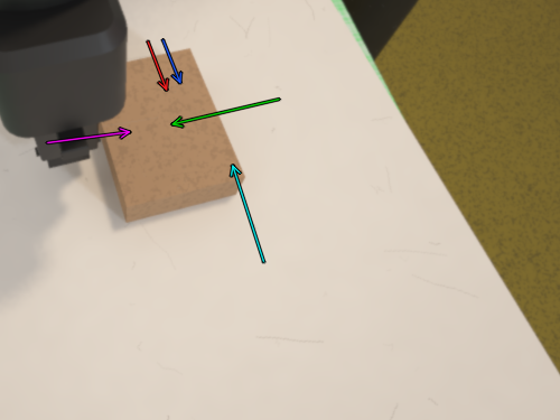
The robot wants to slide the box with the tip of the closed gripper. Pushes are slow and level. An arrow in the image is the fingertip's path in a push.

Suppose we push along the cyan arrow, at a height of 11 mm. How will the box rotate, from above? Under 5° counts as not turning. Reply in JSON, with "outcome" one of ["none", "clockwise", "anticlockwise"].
{"outcome": "anticlockwise"}
